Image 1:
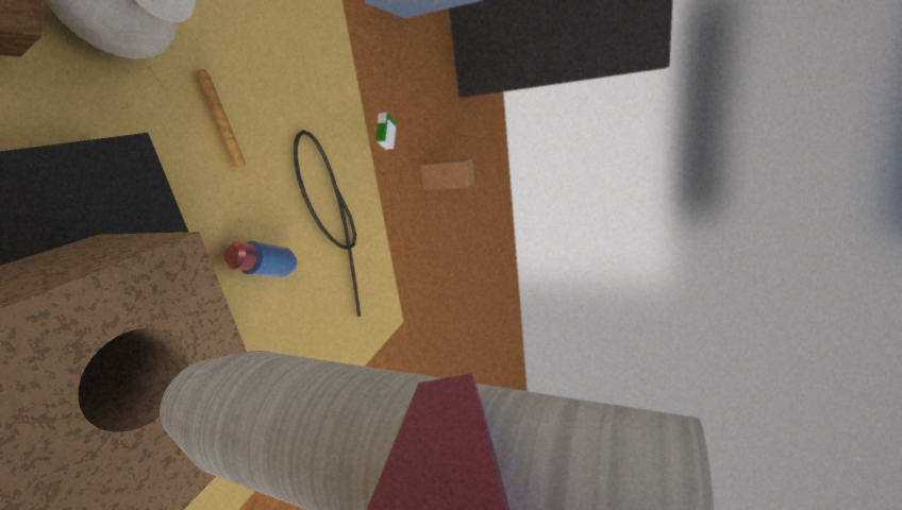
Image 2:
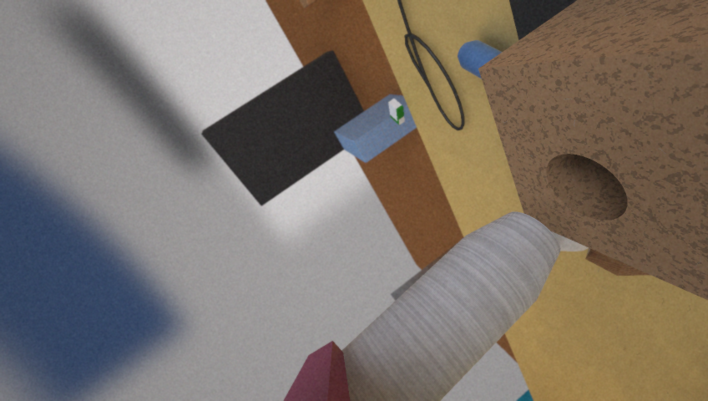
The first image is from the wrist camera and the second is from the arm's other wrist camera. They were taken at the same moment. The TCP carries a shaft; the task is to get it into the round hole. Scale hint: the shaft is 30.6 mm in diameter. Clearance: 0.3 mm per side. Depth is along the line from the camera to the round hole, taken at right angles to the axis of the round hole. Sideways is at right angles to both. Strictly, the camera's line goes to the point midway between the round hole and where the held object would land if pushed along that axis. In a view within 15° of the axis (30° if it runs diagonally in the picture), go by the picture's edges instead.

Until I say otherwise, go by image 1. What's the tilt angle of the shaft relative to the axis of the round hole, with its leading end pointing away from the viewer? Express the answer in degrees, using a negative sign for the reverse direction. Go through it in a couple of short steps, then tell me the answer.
If it were straight, the shaft would be seen about 40° from end-on
It's seen about 36° from end-on
Its back end leans 40 - 36 = 4° toward the viewer, so its leading end points away from the viewer
So: 4

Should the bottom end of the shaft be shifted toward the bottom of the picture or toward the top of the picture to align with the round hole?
up

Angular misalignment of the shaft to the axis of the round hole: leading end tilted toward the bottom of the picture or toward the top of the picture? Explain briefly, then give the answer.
Leading end at (201, 398)
50 mm back along its center line: (339, 433)
If it were straight, that would be at (351, 424)
The difference has a component of 10.2 px toward the bottom of the picture
At about 4.76 px/mm, that's 10.2 / 4.76 = 2.1 mm
Its back end leans asin(2.1 / 50) = 2° that way, so its leading end points toward the top of the picture
So: up
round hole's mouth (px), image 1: (139, 378)
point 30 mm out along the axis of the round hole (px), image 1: (208, 389)
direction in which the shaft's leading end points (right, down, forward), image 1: [-0.90, 0.00, 0.43]
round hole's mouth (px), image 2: (582, 187)
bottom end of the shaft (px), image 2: (531, 234)
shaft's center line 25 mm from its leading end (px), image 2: (484, 280)
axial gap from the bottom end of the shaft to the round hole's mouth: 29.9 mm
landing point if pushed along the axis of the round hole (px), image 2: (589, 187)
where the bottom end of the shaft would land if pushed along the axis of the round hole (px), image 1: (131, 386)
